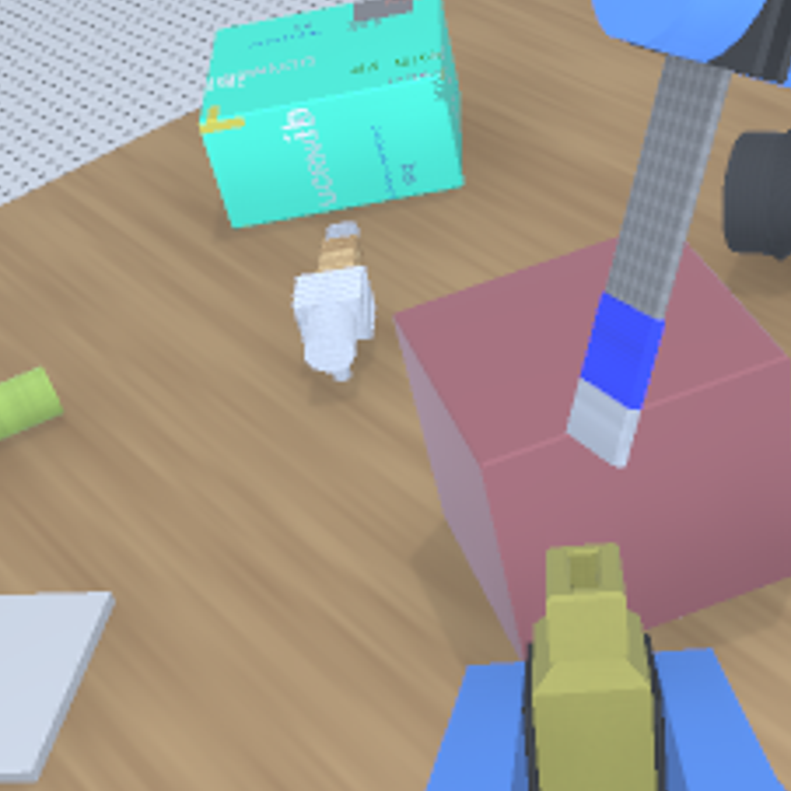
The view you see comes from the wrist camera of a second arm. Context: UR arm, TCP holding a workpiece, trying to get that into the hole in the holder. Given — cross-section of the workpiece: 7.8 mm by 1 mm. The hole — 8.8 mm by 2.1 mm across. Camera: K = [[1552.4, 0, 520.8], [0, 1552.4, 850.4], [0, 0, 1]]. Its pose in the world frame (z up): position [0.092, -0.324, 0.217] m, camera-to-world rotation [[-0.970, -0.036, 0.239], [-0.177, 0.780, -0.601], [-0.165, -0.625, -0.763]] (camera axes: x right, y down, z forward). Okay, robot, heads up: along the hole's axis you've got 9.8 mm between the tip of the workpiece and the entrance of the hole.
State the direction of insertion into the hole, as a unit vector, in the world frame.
[0.00, 0.39, -0.92]
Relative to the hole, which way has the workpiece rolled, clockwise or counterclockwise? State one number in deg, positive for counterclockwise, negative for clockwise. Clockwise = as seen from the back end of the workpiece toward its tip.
25
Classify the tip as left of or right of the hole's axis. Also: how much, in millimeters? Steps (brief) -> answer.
Tip at (594, 449), hole at (583, 568)
Gap along the axis ≈ 9.8 mm
Pushed straight in, it lands at (602, 582)
Its miss has a component of 18.2 px right
Scale that way ≈ 13.35 px/mm
Offset = 18.2 / 13.35 = 1.4 mm
=> right, 1.4 mm
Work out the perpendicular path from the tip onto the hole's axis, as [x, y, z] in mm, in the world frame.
[2.1, -3.1, -1.3]
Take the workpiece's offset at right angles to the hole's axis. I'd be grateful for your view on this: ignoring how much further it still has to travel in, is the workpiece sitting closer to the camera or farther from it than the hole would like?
closer
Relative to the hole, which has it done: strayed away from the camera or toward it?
toward
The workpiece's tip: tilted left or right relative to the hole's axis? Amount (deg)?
left, 19°
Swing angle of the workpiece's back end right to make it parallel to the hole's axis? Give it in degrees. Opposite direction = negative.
-19
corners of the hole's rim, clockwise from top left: (569, 551), (595, 549), (598, 585), (570, 587)
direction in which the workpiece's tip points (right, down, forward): [-0.24, 0.86, 0.45]
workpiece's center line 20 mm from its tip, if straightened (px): (576, 141)
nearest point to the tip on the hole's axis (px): (574, 438)
